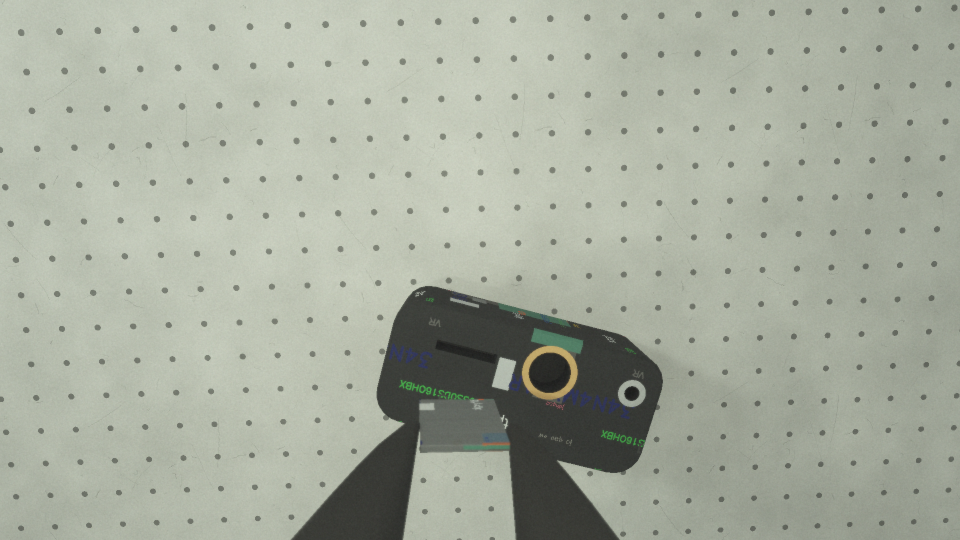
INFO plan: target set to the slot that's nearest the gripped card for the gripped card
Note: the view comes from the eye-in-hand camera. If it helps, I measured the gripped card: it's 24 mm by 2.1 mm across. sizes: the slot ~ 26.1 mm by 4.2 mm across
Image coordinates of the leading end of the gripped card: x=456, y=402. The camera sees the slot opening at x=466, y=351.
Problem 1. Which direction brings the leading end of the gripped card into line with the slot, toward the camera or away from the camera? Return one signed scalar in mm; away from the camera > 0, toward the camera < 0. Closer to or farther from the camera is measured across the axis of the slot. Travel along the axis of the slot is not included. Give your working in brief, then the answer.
Leading end at x=456, y=402, slot at x=466, y=351
Gap along the axis ≈ 55.0 mm
Pushed straight in, it lands at x=460, y=354
Its miss has a component of 3.1 px away from the camera
Scale that way ≈ 2.31 px/mm
Offset = 3.1 / 2.31 = 1.3 mm
Final answer: -1.3
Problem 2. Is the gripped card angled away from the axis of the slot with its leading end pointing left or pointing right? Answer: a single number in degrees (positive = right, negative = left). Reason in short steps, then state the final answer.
Leading end at x=456, y=402
30 mm back along its center line: x=465, y=445
If it were straight, that would be at x=453, y=442
The difference has a component of 11.3 px right
At about 3.72 px/mm, that's 11.3 / 3.72 = 3.0 mm
Its back end leans asin(3.0 / 30) = 6° that way, so its leading end points left
Final answer: -6
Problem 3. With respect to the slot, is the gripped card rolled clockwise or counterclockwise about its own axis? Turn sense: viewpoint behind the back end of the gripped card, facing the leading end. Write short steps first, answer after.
Across its leading end, its midline runs from x=419, y=402 to x=493, y=401
Matched to the slot, that would run from x=420, y=394 to x=492, y=409
So it's rolled about 13° counterclockwise
Final answer: counterclockwise
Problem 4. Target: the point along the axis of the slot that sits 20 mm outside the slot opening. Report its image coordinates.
x=465, y=366
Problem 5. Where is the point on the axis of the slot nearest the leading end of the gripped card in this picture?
x=464, y=398
